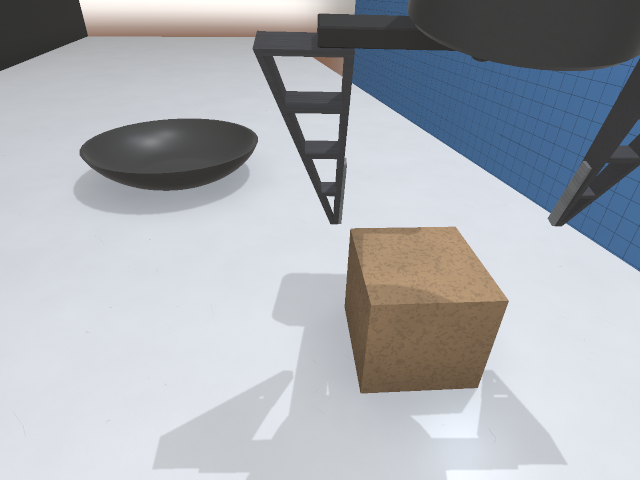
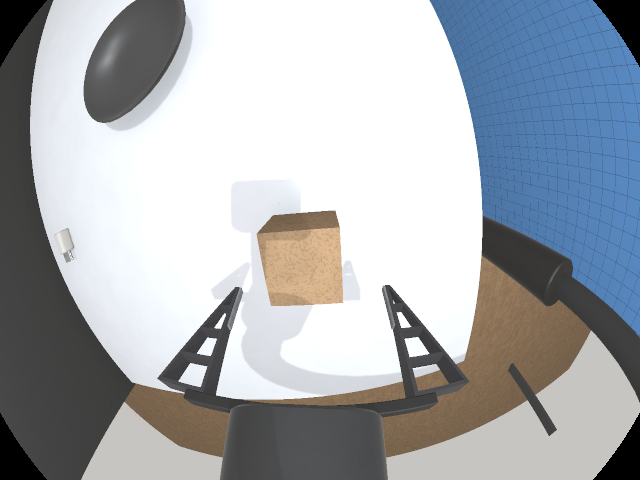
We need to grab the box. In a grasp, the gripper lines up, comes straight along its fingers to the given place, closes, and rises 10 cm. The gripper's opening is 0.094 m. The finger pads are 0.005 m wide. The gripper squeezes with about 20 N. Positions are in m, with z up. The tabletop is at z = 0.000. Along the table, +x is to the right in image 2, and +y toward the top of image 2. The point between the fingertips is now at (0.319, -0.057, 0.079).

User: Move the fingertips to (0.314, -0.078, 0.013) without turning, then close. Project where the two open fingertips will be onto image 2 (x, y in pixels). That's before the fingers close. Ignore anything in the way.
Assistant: (261, 271) and (358, 269)

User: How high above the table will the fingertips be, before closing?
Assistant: 0.013 m

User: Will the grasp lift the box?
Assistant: Yes.

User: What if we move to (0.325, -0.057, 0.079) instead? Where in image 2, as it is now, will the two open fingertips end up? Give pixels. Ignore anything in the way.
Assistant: (251, 290) and (391, 287)

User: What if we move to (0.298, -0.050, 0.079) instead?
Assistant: (213, 278) and (351, 278)

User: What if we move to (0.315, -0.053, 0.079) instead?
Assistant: (235, 284) and (376, 282)

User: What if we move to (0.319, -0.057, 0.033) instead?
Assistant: (259, 261) and (369, 259)
